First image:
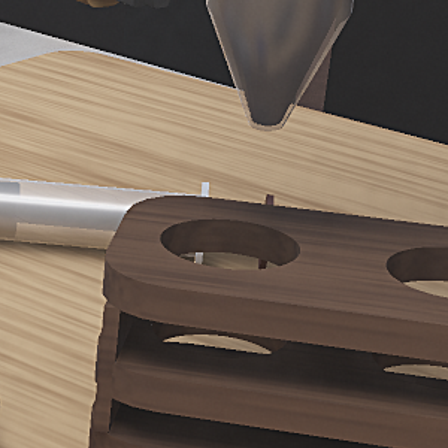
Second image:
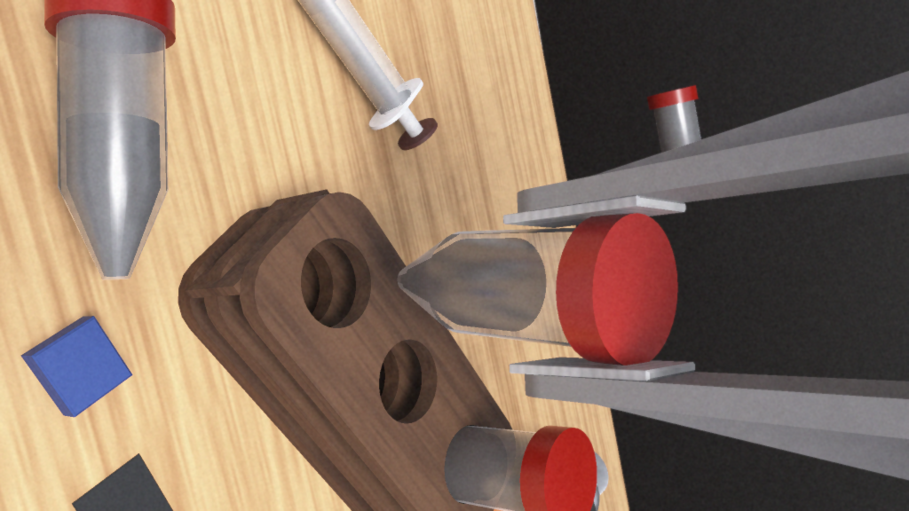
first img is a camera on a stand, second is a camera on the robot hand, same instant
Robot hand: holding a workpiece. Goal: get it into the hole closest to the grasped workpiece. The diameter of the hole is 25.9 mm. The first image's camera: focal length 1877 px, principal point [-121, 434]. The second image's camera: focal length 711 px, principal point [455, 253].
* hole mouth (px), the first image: [229, 243]
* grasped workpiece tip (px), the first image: [266, 123]
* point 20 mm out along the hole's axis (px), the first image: [242, 140]
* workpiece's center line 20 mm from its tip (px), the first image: [277, 19]
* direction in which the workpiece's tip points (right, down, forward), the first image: [0.02, 0.83, 0.56]
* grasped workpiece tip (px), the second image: [406, 279]
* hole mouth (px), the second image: [337, 282]
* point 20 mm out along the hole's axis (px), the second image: [386, 279]
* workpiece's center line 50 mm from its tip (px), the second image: [551, 286]
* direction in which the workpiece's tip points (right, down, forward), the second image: [-0.69, 0.00, 0.73]
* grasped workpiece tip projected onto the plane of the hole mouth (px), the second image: [351, 283]
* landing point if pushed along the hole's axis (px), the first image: [251, 239]
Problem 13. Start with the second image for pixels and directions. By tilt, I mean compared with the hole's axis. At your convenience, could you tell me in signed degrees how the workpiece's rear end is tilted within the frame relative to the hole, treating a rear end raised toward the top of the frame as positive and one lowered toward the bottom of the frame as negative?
-4°
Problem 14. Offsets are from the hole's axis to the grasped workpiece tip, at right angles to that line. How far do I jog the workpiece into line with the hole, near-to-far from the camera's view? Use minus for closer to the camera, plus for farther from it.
-5.0 mm
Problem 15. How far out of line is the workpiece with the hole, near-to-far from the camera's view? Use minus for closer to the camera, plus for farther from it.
+5.0 mm
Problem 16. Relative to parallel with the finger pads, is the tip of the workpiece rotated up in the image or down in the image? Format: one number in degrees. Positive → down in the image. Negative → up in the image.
-4
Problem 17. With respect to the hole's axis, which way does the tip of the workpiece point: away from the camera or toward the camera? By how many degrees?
away, 6 degrees
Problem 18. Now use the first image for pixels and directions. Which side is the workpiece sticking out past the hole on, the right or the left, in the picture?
right
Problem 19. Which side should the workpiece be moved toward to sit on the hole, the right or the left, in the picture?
left
